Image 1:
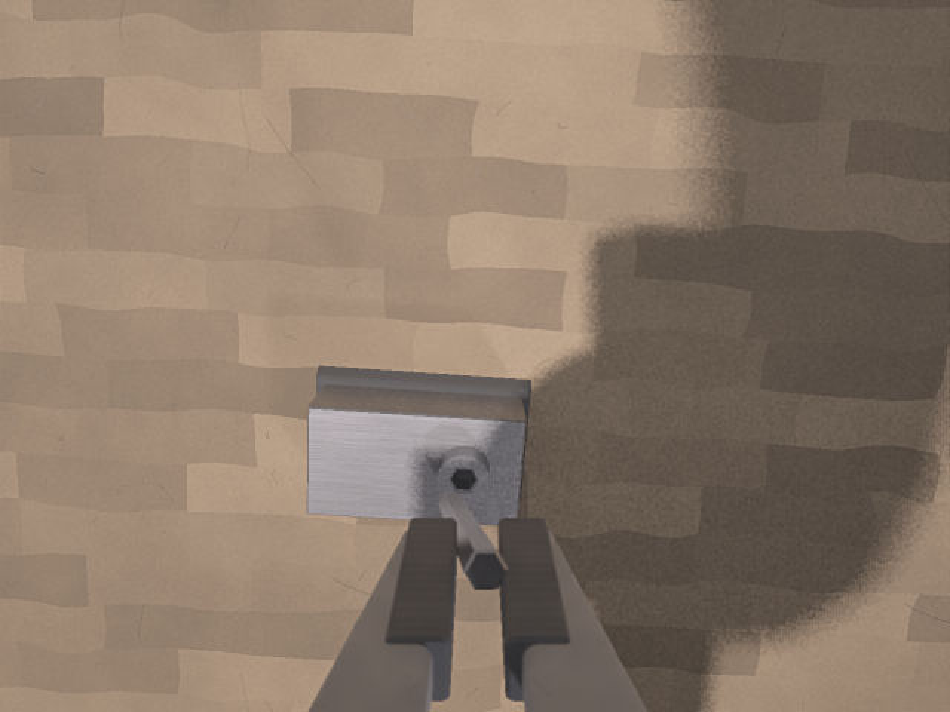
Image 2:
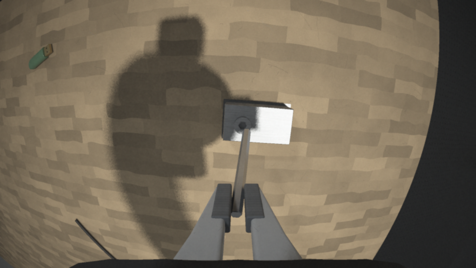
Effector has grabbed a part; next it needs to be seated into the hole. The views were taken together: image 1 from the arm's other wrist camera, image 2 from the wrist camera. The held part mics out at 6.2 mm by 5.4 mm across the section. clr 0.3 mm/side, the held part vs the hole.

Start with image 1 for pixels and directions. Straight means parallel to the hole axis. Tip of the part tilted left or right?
Left
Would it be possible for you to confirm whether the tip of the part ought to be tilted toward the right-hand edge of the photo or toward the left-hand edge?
It ought to be tilted toward the right-hand edge.
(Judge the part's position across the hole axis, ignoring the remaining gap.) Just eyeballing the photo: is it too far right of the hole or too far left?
It's too far left.
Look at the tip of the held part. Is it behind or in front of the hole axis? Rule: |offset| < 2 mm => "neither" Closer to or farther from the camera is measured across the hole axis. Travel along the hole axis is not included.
neither
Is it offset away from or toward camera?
Toward
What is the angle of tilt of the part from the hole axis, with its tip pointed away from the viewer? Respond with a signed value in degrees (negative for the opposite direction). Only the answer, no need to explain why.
20
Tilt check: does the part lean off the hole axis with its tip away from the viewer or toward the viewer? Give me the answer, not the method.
away
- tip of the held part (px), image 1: (450,503)
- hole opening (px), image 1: (463,480)
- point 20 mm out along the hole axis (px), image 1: (461,515)
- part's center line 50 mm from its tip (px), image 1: (469,538)
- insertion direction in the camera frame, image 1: [0.00, -0.23, 0.97]
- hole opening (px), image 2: (242,126)
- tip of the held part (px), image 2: (246,131)
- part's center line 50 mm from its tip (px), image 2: (240,178)
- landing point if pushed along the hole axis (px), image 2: (245,127)
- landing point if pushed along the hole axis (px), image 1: (453,476)
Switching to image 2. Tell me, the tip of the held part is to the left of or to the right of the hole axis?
right
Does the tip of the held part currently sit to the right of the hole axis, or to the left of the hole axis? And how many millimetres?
right, 3 mm
